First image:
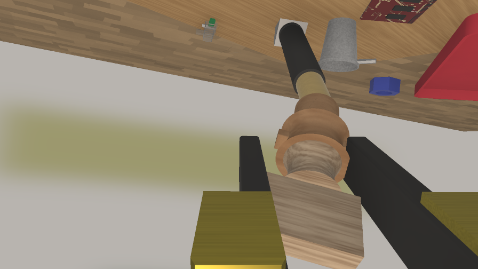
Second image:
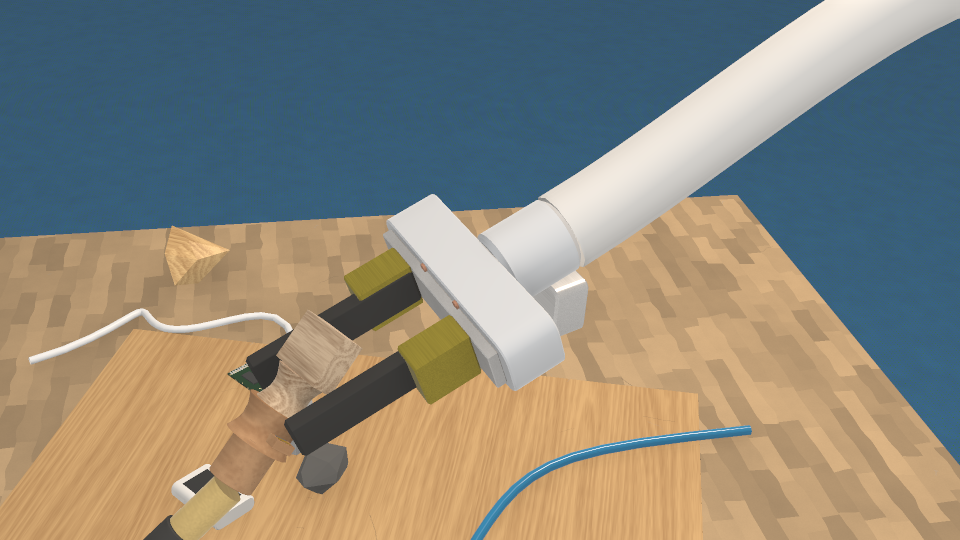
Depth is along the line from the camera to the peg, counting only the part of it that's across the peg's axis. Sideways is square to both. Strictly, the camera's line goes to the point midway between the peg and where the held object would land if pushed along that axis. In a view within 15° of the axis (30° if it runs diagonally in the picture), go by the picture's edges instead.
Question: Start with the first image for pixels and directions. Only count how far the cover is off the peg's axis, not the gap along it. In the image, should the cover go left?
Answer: No
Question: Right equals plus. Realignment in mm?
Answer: 1.7 mm
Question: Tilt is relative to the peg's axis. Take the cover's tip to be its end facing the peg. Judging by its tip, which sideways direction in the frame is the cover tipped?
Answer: Right
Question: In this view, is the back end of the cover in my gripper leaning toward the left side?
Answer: Yes
